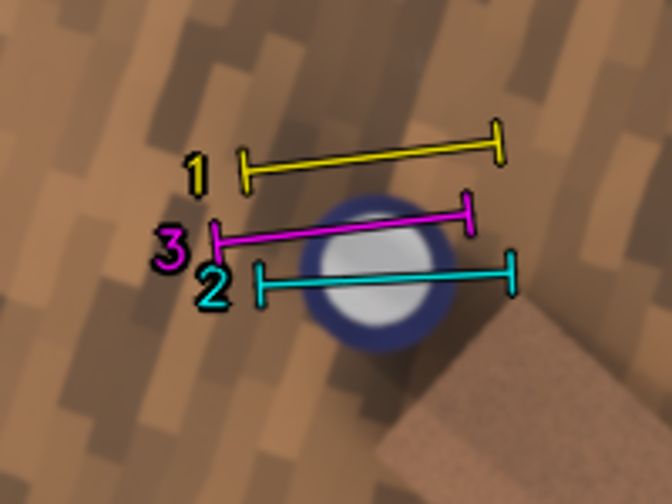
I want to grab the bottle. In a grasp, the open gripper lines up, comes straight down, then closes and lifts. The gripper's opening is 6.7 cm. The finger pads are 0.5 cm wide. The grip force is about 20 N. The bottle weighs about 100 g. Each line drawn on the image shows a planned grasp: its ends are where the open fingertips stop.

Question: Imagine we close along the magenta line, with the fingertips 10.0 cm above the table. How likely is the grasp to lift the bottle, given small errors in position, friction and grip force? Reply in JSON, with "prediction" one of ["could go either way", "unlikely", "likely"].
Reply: {"prediction": "unlikely"}
